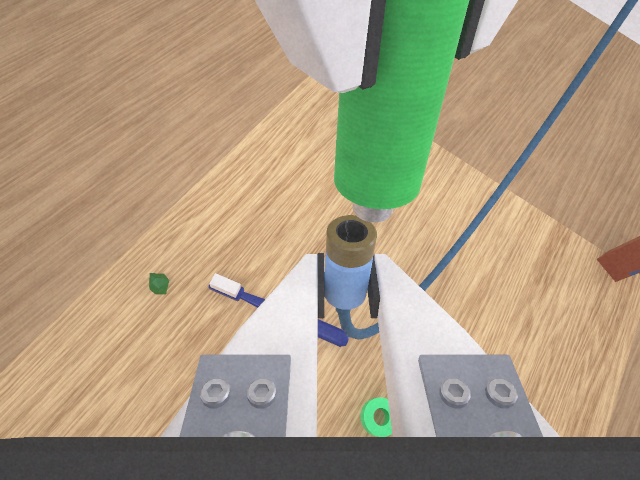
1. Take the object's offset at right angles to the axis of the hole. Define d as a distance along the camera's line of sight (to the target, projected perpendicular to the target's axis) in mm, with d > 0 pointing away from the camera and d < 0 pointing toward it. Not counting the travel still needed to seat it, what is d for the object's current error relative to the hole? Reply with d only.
-21.6

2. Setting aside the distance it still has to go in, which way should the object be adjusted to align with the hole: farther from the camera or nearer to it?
Farther

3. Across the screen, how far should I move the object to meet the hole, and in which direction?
3.0 mm to the left

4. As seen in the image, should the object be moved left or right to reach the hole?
Left
